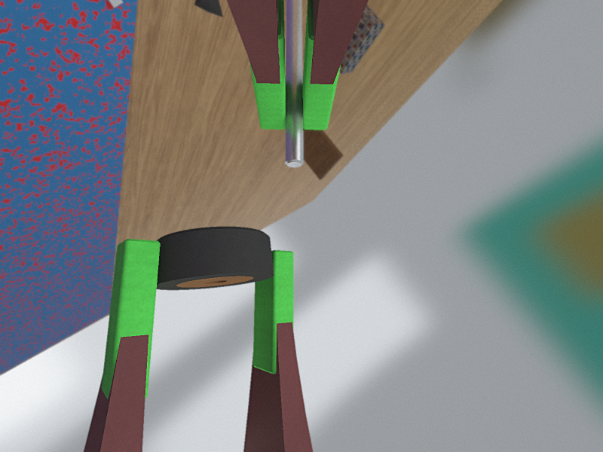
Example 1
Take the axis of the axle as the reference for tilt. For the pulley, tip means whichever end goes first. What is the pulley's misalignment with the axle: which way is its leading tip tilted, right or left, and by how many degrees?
Left, 6 degrees
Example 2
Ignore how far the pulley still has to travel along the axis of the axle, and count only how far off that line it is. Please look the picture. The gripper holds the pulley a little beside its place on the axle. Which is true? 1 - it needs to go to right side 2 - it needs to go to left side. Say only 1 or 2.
1
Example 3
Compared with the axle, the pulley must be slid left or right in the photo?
Right
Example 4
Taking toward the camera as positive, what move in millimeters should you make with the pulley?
9.9 mm
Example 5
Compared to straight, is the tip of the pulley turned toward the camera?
No
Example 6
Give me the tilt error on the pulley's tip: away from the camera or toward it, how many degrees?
Away from the camera, 5°
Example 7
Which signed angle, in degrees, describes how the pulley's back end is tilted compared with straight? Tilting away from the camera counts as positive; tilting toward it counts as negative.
-5°
